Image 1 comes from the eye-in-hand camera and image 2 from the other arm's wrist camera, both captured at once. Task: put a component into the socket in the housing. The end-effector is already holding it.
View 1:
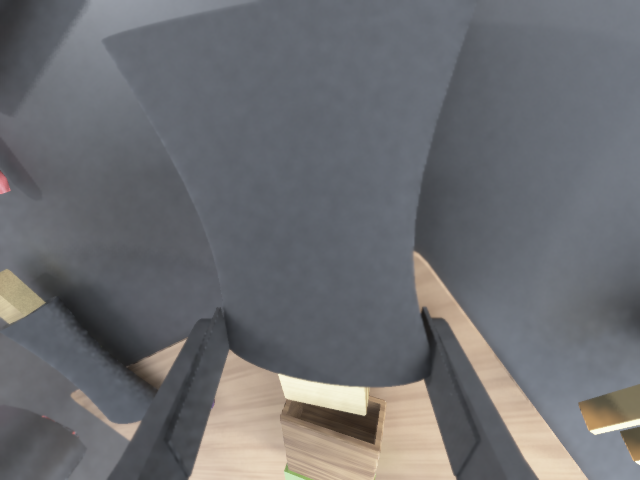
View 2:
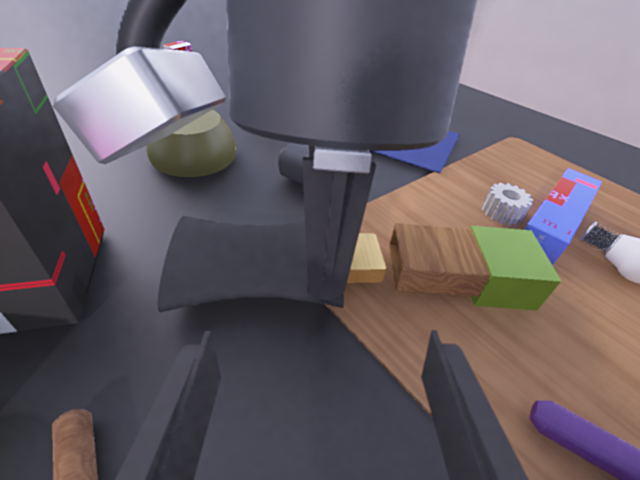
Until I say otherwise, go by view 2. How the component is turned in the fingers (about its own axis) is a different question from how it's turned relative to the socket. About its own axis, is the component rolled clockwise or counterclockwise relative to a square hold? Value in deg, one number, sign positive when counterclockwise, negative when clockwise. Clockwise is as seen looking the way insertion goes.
-15
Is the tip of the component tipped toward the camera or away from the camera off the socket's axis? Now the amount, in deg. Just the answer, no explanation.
Away, 4 degrees
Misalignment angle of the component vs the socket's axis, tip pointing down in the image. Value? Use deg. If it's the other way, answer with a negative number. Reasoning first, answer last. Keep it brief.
Tip at [379, 257]
50 mm back along its center line: [273, 257]
If it were straight, that would be at [274, 248]
The difference has a component of 9.0 px down in the image
At about 2.15 px/mm, that's 9.0 / 2.15 = 4.2 mm
Its tail end leans asin(4.2 / 50) = 5° that way, so its tip points up in the image
So: -5
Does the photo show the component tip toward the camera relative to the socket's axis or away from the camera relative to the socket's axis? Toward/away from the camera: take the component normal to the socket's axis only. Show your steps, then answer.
View 2: tip at [379, 257], socket at [395, 255]
View 1: tip at [328, 393], socket at [334, 409]
Let g be the gap along the axis, d the offset away from view 2's camera, and s the offset downward in view 2
s ≈ 1.3 mm
In view 2 it looks 7.6 mm out along the axis: 0.97 g + 0.24 d = 7.6
In view 1 it looks -2.0 mm across the axis (right is positive): 0.85 d - 0.52 s = -2.0
Solving: g = 8.2 mm, d = -1.6 mm
So: Toward
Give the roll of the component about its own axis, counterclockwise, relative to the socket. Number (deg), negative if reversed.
2
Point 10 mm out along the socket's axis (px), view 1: [334, 392]
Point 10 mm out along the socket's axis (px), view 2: [375, 253]
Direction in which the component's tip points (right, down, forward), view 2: [0.99, 0.00, 0.12]
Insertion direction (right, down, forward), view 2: [1.00, 0.08, 0.04]
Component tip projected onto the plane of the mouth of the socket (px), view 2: [396, 258]
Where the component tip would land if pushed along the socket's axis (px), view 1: [327, 407]
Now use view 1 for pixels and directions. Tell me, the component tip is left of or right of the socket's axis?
Left
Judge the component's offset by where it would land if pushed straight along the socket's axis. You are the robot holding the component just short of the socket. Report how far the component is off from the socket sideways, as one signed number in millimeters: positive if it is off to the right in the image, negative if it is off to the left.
-2.0 mm
